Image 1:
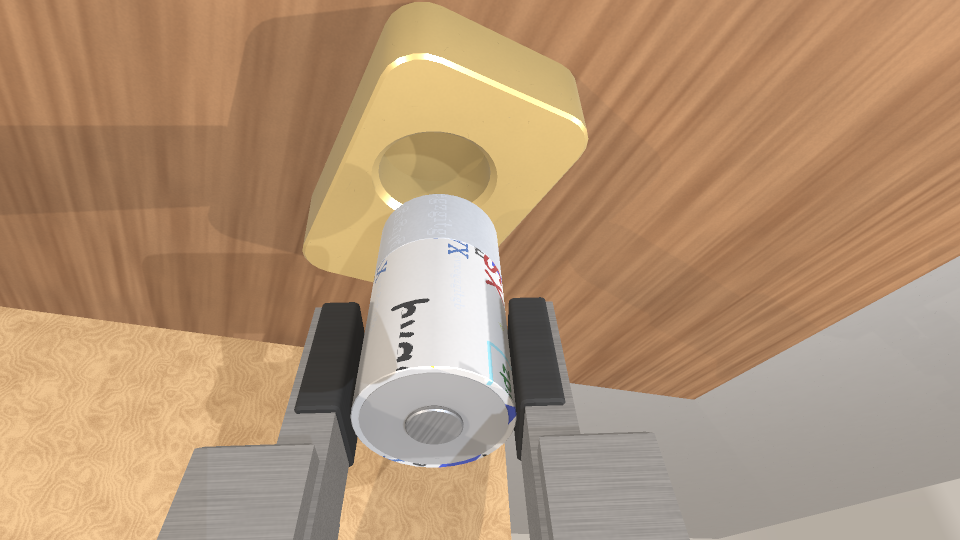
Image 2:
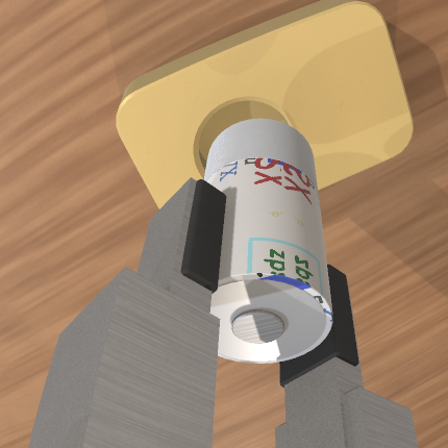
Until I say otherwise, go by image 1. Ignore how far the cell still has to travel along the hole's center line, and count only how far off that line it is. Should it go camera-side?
Yes.
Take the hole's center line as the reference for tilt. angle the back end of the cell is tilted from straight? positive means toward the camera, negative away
+16.4°
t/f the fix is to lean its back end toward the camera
false
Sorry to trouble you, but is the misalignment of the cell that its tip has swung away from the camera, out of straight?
Yes
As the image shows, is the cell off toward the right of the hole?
Yes
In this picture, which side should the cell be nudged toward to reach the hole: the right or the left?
It should be nudged toward the left.
